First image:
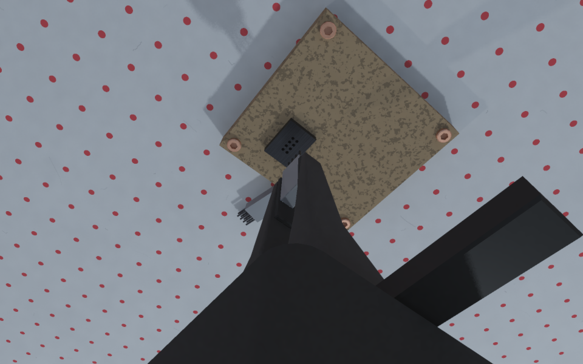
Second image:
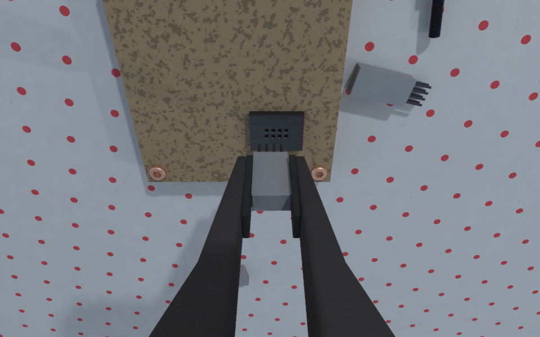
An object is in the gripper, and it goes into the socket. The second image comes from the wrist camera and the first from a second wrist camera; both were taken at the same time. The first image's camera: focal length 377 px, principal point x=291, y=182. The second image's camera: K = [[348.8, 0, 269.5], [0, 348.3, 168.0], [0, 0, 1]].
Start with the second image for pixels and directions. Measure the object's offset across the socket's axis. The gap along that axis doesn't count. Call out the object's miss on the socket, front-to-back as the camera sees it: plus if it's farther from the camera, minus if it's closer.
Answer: -2.5 mm
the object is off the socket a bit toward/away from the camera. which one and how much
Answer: toward, 2.5 mm
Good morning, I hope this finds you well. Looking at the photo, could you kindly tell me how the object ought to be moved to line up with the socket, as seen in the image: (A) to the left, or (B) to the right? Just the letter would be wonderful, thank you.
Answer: B
